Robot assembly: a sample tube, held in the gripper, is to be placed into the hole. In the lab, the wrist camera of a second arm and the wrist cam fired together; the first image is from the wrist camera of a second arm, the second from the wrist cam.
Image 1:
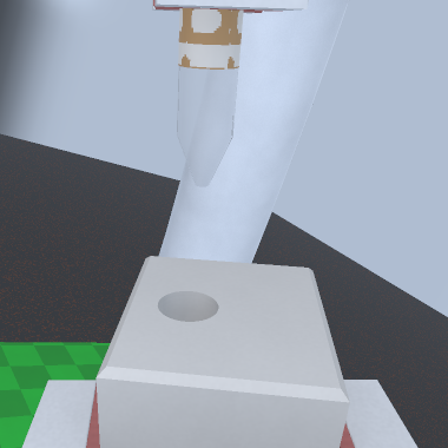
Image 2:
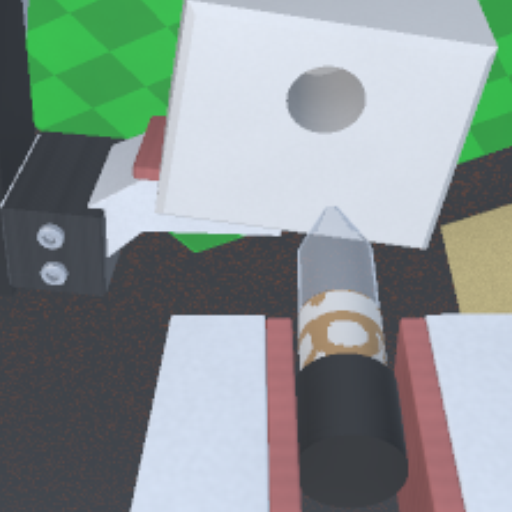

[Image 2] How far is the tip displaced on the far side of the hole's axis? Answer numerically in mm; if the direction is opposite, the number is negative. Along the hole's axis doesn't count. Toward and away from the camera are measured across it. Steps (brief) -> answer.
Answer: Image 2: tip at [331, 212], hole at [326, 100]
Image 1: tip at [202, 184], hole at [188, 305]
Let g be the gap along the axis, d the offset away from image 2's camera, and s the offset to the right in image 2
s ≈ -0.9 mm
In image 2 it looks 12.9 mm out along the axis: 0.55 g + 0.84 d + 0.01 s = 12.9
In image 1 it looks 18.6 mm out along the axis: 0.87 g + 0.12 d + 0.49 s = 18.6
Solving: g = 21.7 mm, d = 1.1 mm
=> +1.1

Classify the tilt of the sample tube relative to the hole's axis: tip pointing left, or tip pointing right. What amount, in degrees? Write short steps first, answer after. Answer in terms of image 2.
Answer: Tip at [331, 212]
30 mm back along its center line: [347, 426]
If it were straight, that would be at [355, 426]
The difference has a component of 8.2 px left
At about 11.12 px/mm, that's 8.2 / 11.12 = 0.7 mm
Its back end leans asin(0.7 / 30) = 1° that way, so its tip points right
=> Right, 1°

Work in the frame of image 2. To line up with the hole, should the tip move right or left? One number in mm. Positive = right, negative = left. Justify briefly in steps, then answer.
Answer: Tip at [331, 212], hole at [326, 100]
Gap along the axis ≈ 21.9 mm
Pushed straight in, it lands at [320, 108]
Its miss has a component of 6.8 px left
Scale that way ≈ 7.47 px/mm
Offset = 6.8 / 7.47 = 0.9 mm
=> +0.9
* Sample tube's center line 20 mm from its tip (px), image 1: [209, 41]
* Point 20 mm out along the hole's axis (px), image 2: [337, 194]
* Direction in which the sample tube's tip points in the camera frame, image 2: [0.02, -0.54, 0.84]
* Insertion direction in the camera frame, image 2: [0.00, -0.54, 0.84]
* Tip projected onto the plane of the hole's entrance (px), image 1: [195, 307]

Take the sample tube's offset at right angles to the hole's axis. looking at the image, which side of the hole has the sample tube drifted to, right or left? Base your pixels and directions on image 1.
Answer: right

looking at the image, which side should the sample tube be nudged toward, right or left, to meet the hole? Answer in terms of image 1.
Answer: left
